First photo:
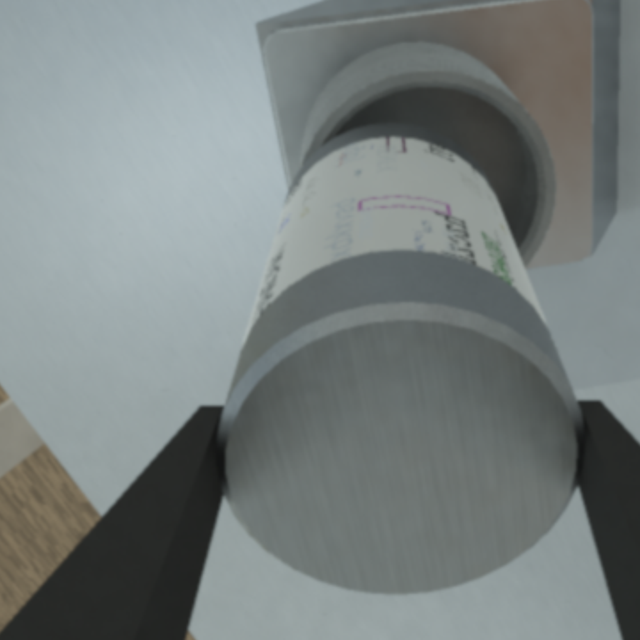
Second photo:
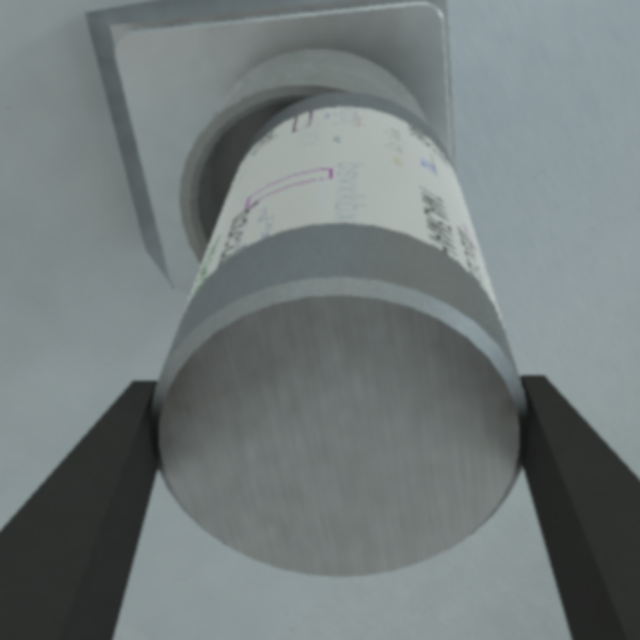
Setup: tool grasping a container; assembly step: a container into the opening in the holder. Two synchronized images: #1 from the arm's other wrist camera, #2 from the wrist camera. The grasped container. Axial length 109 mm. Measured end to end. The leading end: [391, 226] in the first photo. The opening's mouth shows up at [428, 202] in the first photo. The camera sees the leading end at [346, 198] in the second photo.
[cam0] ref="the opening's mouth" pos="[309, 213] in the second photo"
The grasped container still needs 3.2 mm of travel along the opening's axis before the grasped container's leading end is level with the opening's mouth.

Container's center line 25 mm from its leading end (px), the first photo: [393, 262]
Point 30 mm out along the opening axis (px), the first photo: [440, 242]
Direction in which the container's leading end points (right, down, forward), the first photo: [-0.05, -0.46, 0.89]
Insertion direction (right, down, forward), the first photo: [-0.10, -0.46, 0.88]
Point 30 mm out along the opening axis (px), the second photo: [298, 258]
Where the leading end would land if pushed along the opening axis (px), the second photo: [347, 194]
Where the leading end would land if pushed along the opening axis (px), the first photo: [390, 222]

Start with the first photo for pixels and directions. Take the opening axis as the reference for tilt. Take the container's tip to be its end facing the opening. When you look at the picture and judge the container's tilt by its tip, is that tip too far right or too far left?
The tip is too far right.

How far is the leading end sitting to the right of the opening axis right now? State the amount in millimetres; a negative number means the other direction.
-12.5

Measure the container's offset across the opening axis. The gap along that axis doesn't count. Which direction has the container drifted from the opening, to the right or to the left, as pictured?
It has drifted to the left.

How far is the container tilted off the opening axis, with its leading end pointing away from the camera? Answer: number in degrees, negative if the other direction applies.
1

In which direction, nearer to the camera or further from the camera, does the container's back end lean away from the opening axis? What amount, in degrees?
1 degree nearer

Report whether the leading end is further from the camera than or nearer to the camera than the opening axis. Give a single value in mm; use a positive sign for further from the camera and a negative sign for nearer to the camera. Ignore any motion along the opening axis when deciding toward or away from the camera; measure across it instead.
3.9

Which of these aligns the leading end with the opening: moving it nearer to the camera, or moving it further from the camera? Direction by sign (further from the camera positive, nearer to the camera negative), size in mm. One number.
-3.9
